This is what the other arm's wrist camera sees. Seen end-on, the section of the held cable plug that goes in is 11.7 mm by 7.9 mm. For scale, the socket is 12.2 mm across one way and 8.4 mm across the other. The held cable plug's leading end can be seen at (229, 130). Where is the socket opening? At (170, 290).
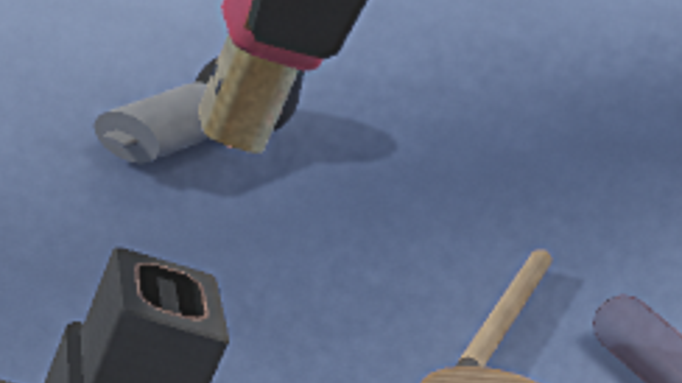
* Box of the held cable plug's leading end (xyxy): [197, 107, 263, 154]
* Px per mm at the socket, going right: 8.1
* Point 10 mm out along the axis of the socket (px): (200, 221)
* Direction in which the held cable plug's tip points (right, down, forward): [-0.30, 0.81, 0.50]
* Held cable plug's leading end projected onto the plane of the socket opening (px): (170, 273)
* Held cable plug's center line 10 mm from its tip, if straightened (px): (261, 54)
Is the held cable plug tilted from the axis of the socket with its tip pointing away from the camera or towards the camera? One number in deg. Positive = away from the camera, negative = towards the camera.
0
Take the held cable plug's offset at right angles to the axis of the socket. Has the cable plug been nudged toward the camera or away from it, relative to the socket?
Away from it
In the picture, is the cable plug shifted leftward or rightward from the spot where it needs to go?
It's shifted leftward.
